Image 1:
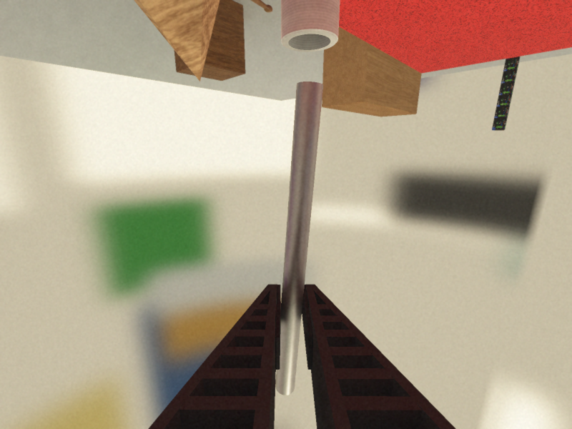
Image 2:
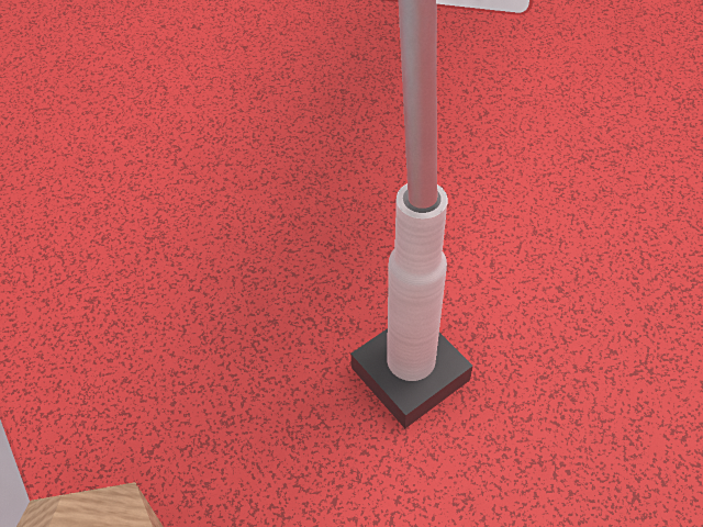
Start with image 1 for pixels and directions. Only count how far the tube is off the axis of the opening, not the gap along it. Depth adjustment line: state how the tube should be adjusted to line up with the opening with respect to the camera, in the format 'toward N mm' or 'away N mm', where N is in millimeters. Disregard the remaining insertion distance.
toward 9 mm
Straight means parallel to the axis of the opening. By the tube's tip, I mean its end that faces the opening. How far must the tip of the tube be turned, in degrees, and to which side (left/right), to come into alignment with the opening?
4 degrees, left
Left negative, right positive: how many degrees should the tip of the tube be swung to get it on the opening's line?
-4°
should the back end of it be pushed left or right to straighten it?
right
